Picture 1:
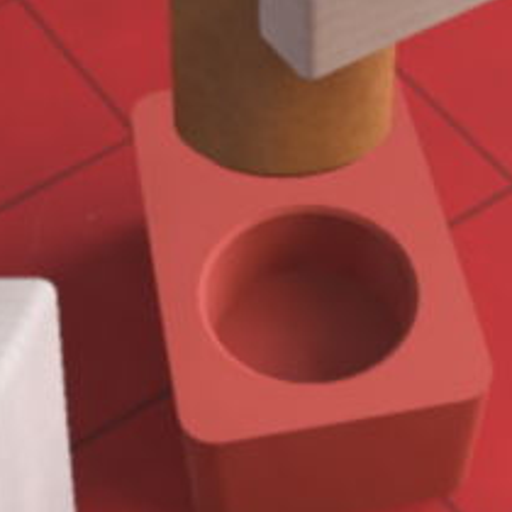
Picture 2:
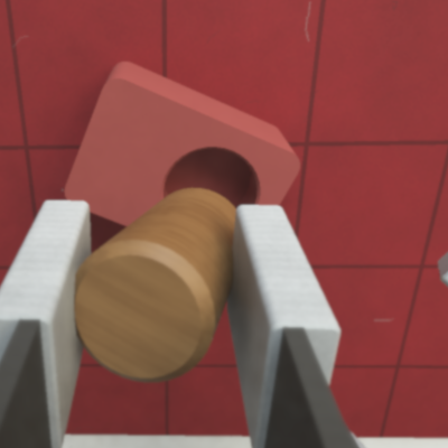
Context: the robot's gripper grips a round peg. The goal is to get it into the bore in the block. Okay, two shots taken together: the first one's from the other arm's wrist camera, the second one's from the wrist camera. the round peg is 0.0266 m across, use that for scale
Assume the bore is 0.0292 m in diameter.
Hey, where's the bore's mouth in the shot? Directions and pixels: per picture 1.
x=308, y=290
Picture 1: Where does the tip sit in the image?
x=281, y=130
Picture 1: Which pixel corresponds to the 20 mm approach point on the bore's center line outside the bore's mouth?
x=309, y=200
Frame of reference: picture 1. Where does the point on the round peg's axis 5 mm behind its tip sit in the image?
x=282, y=94
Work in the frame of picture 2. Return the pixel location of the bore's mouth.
x=210, y=194
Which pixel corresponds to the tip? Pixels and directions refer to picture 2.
x=196, y=236
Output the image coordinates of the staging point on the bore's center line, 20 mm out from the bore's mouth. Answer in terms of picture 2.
x=215, y=222
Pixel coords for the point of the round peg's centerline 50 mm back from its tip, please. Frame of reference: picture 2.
x=143, y=308
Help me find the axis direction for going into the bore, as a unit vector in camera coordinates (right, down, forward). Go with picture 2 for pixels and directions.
[0.03, -0.45, 0.89]
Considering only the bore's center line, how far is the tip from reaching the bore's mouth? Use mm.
28 mm
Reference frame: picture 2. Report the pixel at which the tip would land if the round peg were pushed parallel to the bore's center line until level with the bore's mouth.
x=192, y=195
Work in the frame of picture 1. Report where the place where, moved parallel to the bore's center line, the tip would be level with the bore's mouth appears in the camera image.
x=284, y=264
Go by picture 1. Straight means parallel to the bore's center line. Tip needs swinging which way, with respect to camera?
Away from the camera.
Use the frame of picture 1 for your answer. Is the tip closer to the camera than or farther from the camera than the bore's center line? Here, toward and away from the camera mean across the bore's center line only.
Farther
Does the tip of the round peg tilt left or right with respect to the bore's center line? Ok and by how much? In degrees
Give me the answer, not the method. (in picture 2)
Right, 12.0 degrees
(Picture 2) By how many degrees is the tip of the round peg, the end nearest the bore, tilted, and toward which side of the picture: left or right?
12.0° to the right
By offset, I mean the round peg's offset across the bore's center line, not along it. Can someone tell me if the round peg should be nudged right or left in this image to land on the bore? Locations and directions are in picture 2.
It should be nudged right.
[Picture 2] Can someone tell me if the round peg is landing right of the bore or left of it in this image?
It's landing left of it.
